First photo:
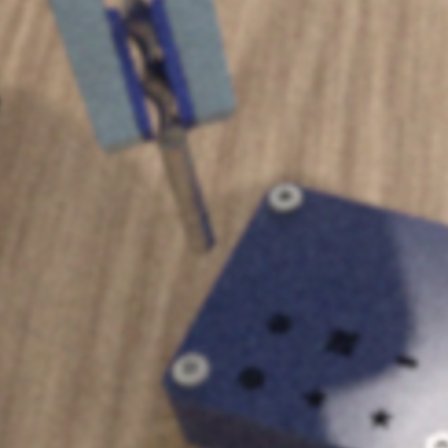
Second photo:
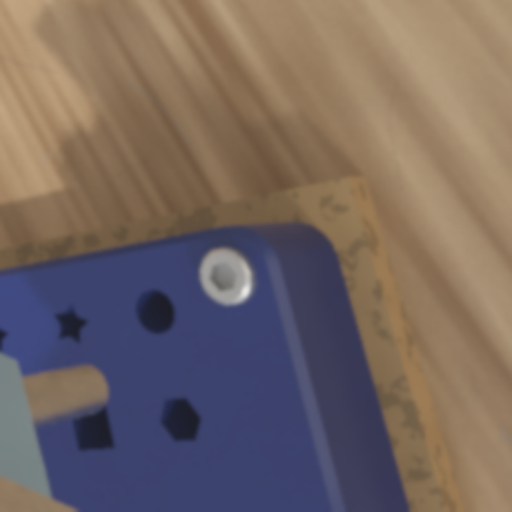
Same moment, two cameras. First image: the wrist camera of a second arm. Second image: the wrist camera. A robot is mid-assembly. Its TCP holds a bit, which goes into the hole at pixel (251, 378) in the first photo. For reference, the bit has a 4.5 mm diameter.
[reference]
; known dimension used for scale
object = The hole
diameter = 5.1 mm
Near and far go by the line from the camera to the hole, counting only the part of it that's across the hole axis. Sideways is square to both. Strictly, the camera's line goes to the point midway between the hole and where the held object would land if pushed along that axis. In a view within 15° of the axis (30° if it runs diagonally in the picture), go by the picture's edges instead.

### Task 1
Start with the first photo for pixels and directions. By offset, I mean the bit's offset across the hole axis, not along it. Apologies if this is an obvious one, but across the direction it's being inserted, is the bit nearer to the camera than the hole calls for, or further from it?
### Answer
further

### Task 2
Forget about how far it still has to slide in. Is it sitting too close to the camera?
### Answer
No

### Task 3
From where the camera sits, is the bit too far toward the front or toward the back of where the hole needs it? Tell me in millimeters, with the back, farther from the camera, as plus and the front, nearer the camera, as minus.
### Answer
+9.0 mm

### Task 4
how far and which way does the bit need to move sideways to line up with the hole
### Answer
1.8 mm right

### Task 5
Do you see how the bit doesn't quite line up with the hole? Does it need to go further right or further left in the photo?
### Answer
It needs to go further right.
